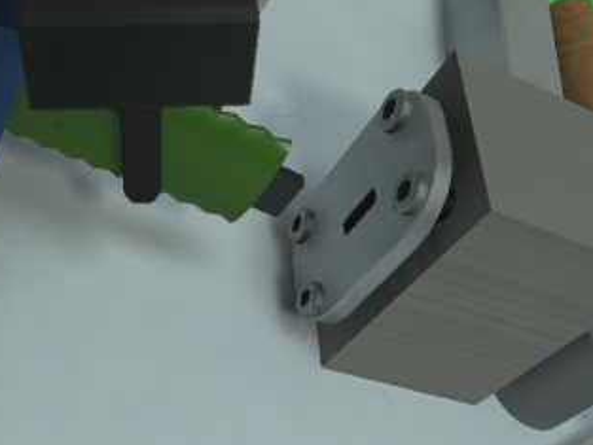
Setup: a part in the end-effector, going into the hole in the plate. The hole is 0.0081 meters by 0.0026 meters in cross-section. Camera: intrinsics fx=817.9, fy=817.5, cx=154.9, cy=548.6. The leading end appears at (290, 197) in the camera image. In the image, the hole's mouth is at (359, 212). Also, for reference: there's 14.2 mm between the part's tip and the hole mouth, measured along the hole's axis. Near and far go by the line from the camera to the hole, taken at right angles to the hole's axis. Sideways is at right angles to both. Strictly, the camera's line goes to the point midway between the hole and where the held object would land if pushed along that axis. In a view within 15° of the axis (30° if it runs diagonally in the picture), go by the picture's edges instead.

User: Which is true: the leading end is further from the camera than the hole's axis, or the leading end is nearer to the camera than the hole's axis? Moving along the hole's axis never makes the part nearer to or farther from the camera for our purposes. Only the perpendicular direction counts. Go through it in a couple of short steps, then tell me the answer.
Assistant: Leading end at (290, 197), hole at (359, 212)
Gap along the axis ≈ 14.2 mm
Pushed straight in, it lands at (362, 221)
Its miss has a component of 6.5 px nearer to the camera
Scale that way ≈ 3.03 px/mm
Offset = 6.5 / 3.03 = 2.1 mm
So: Nearer

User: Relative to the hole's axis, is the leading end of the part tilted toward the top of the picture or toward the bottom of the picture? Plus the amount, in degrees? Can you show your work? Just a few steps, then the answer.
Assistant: Leading end at (290, 197)
30 mm back along its center line: (119, 122)
If it were straight, that would be at (114, 138)
The difference has a component of 16.6 px toward the top of the picture
At about 7.61 px/mm, that's 16.6 / 7.61 = 2.2 mm
Its rear end leans asin(2.2 / 30) = 4° that way, so its leading end points toward the bottom of the picture
So: 4° down

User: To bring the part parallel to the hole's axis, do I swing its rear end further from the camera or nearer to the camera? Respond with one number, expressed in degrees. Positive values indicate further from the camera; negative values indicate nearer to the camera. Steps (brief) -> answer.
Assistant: If it were straight, the part would be seen about 64° from end-on
It's seen about 64° from end-on
Its rear end leans 64 - 64 = 0°
So: 0

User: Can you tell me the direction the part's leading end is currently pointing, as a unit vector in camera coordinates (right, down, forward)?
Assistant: [0.89, 0.18, 0.42]

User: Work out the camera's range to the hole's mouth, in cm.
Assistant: 15.3 cm

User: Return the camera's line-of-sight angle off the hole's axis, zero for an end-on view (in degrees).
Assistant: 60
